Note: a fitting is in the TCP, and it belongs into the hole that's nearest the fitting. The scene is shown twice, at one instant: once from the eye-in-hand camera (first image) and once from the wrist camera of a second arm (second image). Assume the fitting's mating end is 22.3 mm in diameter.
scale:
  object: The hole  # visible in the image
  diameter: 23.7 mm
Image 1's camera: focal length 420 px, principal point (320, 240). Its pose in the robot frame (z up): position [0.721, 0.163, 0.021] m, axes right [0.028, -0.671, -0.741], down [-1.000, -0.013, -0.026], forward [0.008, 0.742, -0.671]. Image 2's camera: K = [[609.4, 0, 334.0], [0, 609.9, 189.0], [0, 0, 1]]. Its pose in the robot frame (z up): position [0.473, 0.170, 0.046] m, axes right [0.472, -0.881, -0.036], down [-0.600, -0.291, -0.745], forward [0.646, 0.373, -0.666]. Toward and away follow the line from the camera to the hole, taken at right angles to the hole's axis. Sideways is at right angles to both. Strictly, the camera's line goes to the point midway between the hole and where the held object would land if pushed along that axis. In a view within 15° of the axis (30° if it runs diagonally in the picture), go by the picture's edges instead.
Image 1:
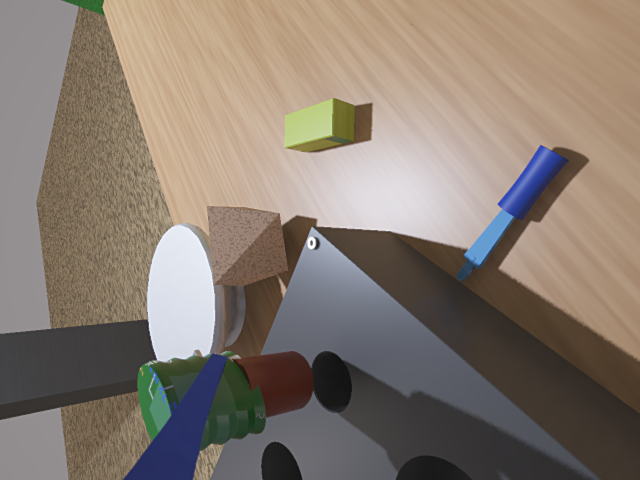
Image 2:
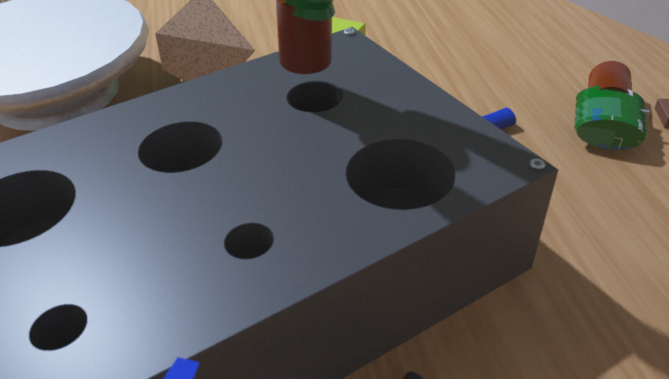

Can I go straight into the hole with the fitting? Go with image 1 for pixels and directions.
No. Tilt the fitting's rear end 2° toward the bottom of the picture and 2° to the far side, pivoting on its leading end. Shift the fitting 4 mm toward the bottom of the picture and 4 mm to the near side. Then push it straight in.
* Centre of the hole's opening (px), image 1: (330, 381)
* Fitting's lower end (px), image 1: (295, 379)
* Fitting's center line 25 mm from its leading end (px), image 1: (242, 390)
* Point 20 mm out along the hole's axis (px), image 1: (292, 392)
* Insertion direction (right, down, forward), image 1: [0.74, 0.03, 0.67]
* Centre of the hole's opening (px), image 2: (314, 96)
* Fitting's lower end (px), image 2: (305, 61)
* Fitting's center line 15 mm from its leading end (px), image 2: (304, 28)
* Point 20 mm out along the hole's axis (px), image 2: (312, 54)
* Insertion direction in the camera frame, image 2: [0.04, 0.74, 0.67]
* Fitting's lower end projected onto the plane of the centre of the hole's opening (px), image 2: (307, 90)
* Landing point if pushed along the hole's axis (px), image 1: (322, 372)
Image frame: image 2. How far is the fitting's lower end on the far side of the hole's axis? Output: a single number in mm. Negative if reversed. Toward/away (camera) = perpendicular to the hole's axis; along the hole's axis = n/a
+5
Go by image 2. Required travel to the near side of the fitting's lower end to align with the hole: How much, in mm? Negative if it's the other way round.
+5
